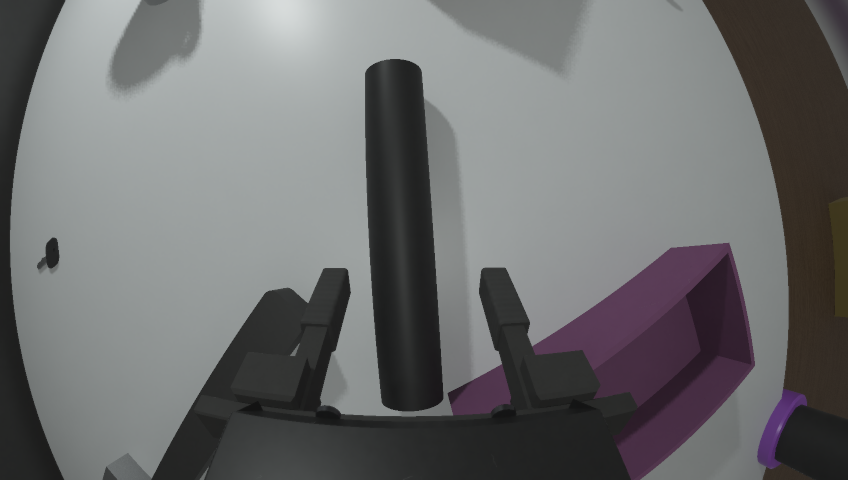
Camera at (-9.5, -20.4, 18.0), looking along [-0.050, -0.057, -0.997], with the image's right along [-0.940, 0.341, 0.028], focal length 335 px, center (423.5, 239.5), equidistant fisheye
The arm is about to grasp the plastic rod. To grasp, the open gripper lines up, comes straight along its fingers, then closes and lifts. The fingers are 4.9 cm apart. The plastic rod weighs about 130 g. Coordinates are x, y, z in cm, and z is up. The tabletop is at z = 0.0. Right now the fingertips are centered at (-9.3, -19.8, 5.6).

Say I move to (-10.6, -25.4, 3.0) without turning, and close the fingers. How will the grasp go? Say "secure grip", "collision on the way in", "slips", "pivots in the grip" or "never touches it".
slips

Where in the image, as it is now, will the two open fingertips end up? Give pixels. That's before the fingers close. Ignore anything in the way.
(349, 156) and (452, 155)

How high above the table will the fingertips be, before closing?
3.0 cm
